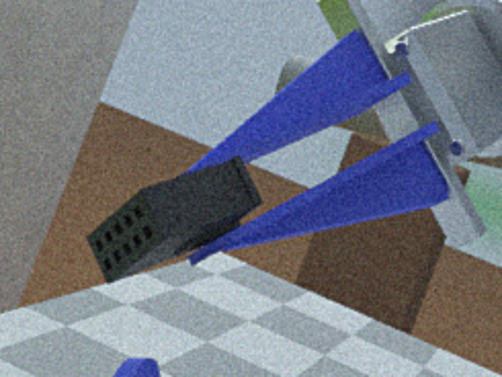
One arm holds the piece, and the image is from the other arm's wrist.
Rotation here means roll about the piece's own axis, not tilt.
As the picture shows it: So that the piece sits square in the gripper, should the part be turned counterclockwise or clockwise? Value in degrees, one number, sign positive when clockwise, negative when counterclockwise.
4
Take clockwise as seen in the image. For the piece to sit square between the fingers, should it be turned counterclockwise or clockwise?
Clockwise
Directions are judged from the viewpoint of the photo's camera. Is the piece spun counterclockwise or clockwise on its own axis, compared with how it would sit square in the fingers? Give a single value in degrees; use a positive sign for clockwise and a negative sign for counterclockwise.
-4
